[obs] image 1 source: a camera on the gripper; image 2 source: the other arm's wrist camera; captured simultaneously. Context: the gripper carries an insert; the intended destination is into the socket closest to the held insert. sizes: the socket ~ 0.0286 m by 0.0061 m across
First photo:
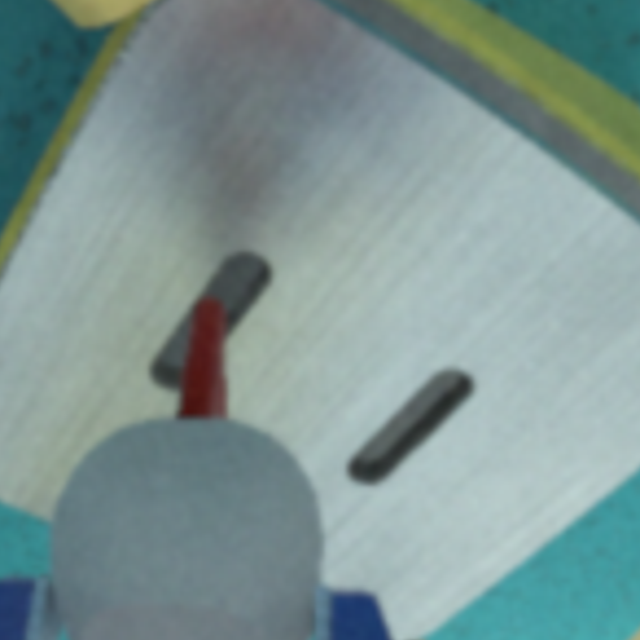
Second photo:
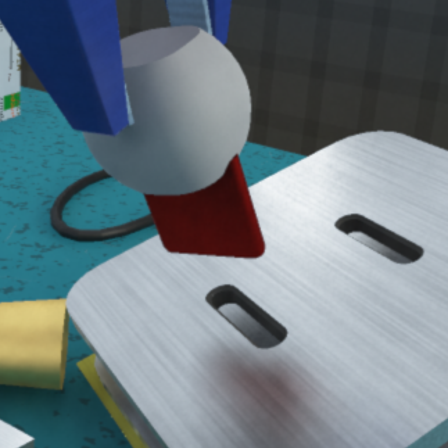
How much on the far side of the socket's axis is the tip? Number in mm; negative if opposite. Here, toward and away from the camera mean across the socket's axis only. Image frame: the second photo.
4.3
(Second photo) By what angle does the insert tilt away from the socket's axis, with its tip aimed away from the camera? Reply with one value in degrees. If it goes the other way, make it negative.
0
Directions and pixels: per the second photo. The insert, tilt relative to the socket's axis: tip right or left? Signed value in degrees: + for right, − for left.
0
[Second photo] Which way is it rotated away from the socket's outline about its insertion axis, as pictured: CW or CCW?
CCW
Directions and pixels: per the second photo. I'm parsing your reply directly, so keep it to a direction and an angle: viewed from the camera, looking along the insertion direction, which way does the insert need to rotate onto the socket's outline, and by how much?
clockwise 32°
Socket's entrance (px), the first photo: (207,325)
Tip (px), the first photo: (212,371)
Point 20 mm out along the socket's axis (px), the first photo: (195,412)
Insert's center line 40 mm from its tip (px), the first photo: (184,602)
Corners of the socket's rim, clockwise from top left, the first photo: (237,251), (273,270), (181,391), (148,376)
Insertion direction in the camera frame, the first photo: [0.05, -0.77, 0.63]
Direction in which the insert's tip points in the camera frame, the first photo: [0.05, -0.77, 0.63]
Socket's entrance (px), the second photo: (244,314)
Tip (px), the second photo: (214,250)
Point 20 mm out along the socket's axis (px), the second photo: (220,242)
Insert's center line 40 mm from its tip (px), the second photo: (157,85)
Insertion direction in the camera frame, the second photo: [0.24, 0.83, 0.49]
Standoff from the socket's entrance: 16.0 mm
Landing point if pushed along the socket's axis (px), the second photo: (233,306)
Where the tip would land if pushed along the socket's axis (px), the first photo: (220,304)
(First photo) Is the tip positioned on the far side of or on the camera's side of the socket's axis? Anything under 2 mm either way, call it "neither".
Camera's side
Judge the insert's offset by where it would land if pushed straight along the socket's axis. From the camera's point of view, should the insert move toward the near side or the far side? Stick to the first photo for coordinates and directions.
Toward the far side.
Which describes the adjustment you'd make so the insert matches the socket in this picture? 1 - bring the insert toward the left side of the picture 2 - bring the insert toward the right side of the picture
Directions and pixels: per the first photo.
1
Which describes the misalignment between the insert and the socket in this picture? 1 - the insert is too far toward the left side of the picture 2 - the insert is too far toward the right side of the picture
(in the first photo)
2
